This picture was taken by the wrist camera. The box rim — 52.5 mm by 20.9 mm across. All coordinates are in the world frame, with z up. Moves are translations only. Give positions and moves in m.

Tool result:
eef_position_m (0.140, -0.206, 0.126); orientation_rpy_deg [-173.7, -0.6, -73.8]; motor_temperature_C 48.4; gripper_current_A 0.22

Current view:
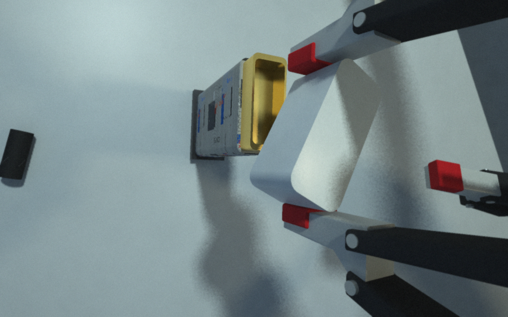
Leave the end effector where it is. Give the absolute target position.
(0.140, -0.206, 0.126)
